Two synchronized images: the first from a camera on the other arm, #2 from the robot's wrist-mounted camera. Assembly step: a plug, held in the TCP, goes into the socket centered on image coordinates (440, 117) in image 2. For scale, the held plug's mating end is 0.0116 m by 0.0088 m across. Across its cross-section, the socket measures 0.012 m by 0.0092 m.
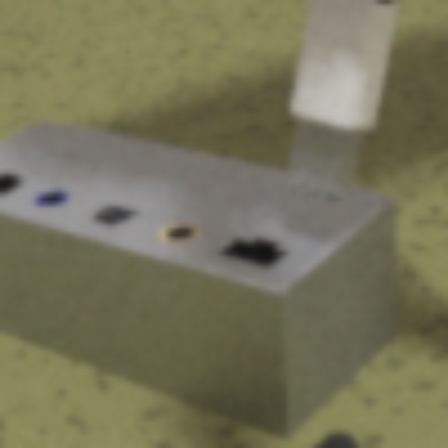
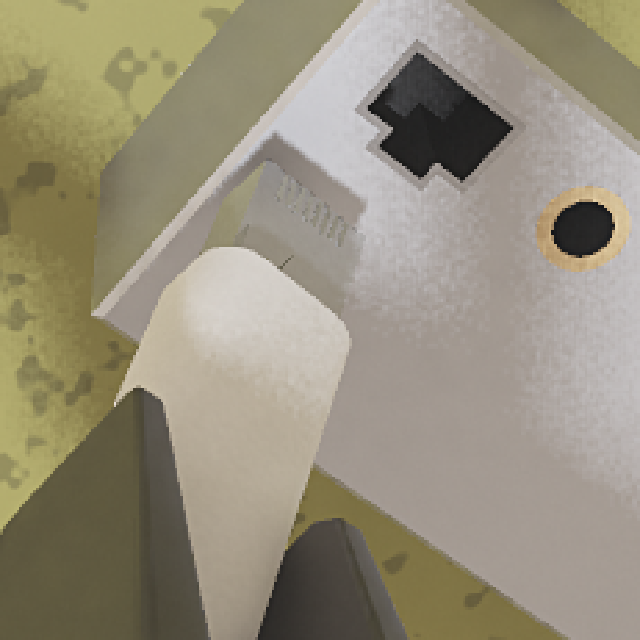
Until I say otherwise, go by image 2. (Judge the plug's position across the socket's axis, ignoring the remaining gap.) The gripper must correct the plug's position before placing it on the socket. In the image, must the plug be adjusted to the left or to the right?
To the right
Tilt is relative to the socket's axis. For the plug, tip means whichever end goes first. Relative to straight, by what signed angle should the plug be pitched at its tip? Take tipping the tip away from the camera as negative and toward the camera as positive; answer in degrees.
-7.9°
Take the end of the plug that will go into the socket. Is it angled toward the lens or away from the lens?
Toward the lens
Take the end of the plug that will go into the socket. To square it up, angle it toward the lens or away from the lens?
Away from the lens
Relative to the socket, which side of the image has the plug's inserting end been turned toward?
Right
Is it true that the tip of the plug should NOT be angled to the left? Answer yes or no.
no
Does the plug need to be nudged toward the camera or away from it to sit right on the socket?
Toward it
